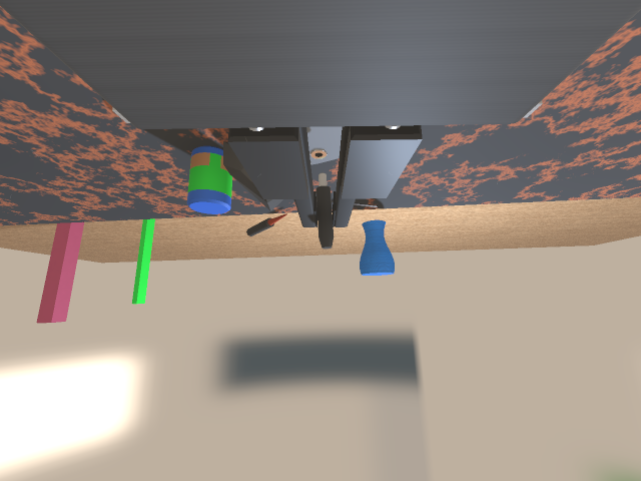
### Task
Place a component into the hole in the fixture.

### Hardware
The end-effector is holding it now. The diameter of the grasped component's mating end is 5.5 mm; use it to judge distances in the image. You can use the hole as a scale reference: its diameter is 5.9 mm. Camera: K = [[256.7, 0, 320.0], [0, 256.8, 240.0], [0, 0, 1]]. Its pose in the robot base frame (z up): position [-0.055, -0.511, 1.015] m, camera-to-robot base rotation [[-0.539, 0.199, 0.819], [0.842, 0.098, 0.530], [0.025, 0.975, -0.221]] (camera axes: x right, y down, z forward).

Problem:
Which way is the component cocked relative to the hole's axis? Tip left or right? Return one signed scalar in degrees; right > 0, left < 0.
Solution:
-2
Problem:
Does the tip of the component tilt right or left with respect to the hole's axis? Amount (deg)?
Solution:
Left, 2°
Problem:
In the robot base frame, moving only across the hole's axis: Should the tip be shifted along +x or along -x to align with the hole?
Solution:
+x
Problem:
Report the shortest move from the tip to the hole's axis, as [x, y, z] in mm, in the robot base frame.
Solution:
[4.1, 0.2, 0.0]
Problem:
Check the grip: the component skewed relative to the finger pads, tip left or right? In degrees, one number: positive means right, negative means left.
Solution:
-3
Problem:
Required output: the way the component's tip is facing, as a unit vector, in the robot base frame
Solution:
[0.02, -0.02, -1.00]
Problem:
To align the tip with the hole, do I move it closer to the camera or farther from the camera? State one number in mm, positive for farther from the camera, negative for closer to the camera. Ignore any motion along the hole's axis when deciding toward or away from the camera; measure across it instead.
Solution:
3.5
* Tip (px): x=322, y=174
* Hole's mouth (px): x=318, y=154
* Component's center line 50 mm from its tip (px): x=326, y=244
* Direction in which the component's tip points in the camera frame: [-0.06, -0.97, 0.22]
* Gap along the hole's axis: 17.0 mm
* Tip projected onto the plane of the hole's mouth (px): x=321, y=152
